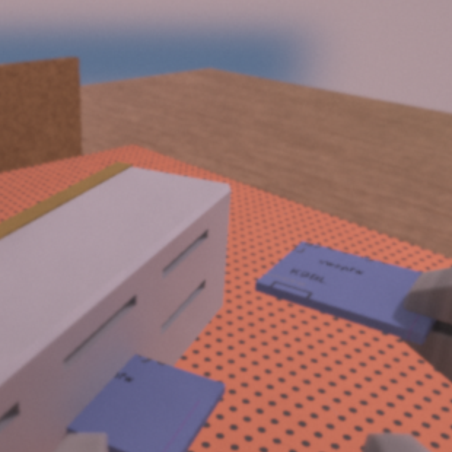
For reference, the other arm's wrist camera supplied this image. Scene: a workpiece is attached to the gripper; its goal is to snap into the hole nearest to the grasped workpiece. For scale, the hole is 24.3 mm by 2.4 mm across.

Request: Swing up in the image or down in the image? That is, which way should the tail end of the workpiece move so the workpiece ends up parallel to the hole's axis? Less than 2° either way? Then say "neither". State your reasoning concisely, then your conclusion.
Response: Leading end at (279, 264)
20 mm back along its center line: (374, 291)
If it were straight, that would be at (377, 286)
The difference has a component of 5.6 px down in the image
At about 5.02 px/mm, that's 5.6 / 5.02 = 1.1 mm
Its tail end leans asin(1.1 / 20) = 3° that way, so its leading end points up in the image
=> Up

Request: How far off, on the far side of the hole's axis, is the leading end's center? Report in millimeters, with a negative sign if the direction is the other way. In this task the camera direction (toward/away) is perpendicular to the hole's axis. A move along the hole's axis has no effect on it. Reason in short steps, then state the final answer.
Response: Leading end at (279, 264), hole at (186, 252)
Gap along the axis ≈ 19.8 mm
Pushed straight in, it lands at (195, 244)
Its miss has a component of 6.5 px away from the camera
Scale that way ≈ 1.56 px/mm
Offset = 6.5 / 1.56 = 4.2 mm
=> +4.2

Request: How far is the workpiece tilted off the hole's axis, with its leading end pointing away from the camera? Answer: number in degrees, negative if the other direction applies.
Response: +7

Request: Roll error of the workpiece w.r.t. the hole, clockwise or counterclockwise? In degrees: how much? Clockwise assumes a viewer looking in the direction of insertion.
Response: 0°

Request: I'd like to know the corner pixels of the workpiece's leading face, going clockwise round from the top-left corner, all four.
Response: (255, 281), (302, 240), (301, 249), (254, 290)

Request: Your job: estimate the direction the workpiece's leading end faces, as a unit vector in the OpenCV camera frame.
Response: [-0.80, -0.23, 0.55]

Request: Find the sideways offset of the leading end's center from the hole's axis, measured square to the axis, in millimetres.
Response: 4.7 mm
